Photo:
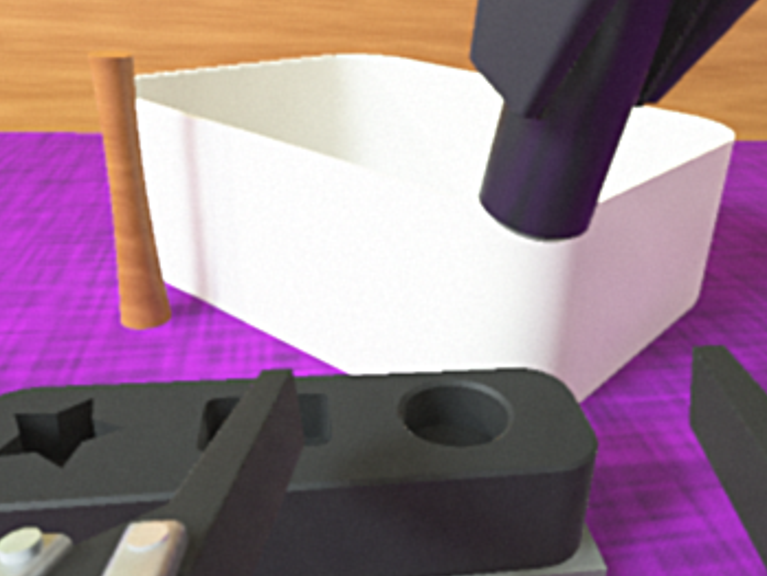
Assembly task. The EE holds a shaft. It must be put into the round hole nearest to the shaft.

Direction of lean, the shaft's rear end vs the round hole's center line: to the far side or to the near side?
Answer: Near side

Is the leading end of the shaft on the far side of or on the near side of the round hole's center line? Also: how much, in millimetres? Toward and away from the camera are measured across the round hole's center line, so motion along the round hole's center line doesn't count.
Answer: 6.3 mm to the far side

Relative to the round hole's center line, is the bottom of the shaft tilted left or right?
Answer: Left

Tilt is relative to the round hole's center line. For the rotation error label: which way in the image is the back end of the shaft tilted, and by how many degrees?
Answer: Right, 10°
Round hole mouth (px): (455, 410)
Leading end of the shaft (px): (531, 215)
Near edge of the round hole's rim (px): (450, 443)
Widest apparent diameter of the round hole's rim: 108 px
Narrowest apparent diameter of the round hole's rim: 61 px
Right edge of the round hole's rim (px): (509, 416)
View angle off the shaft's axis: 63°
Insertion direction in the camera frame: [-0.07, 0.89, 0.45]
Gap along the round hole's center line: 46.0 mm
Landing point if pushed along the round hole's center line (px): (510, 400)
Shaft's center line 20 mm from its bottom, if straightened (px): (542, 119)
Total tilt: 13°
